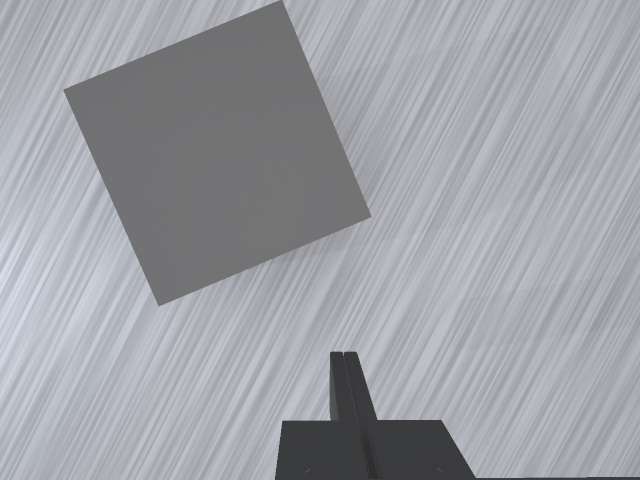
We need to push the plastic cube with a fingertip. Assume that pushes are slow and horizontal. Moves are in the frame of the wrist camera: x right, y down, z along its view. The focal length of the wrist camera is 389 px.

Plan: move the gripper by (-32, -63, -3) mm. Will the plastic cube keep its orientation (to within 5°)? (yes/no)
yes

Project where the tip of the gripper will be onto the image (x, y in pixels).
(235, 166)

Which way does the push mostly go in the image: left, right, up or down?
up

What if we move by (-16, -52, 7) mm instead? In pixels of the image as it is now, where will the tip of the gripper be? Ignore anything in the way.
(289, 208)

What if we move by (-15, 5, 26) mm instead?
(298, 366)
